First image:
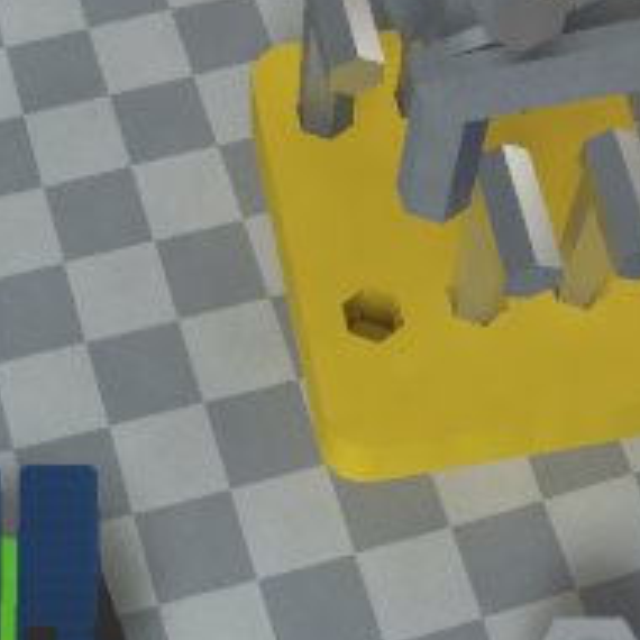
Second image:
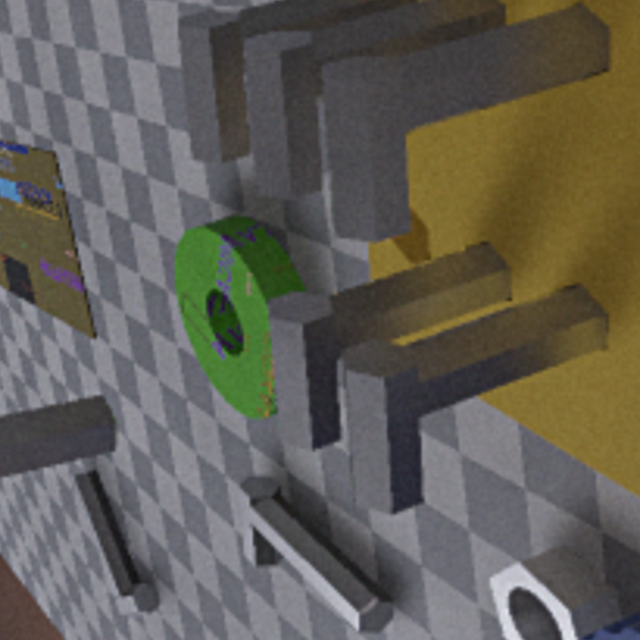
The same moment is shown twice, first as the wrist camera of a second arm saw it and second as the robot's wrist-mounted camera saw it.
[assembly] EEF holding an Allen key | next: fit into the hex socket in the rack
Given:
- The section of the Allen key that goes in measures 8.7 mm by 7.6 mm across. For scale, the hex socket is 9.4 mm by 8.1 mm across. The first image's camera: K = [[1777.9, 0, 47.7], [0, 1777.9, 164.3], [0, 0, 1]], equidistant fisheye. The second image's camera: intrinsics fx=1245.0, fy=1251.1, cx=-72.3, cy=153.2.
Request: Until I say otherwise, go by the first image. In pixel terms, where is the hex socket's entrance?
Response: x=373, y=314

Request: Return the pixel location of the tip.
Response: x=431, y=199

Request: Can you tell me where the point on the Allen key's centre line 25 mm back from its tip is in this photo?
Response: x=466, y=33

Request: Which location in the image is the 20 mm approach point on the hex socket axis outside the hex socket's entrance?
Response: x=385, y=242

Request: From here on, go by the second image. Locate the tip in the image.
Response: x=104, y=423

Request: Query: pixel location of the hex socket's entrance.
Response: x=410, y=235

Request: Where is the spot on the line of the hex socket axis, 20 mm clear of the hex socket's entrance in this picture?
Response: x=289, y=275

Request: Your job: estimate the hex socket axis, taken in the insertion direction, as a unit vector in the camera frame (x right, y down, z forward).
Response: [0.93, -0.26, 0.25]

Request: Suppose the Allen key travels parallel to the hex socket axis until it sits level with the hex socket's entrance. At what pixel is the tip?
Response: x=414, y=313

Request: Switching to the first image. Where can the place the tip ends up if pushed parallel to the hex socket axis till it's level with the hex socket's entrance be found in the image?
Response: x=391, y=393

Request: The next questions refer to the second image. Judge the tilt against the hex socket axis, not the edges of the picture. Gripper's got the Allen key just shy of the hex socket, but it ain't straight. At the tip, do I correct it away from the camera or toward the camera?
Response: Toward

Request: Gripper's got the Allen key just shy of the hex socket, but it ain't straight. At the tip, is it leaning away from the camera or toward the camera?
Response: Away

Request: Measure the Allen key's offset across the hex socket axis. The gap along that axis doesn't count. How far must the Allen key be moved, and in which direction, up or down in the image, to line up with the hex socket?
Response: 10.5 mm up

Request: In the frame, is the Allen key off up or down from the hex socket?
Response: down

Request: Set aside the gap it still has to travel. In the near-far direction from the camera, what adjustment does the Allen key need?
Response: Move it nearer the camera.

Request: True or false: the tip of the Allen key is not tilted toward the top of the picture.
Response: True

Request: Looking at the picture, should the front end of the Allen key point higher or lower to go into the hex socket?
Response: higher

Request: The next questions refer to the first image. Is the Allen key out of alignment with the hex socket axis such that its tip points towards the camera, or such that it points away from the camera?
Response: towards
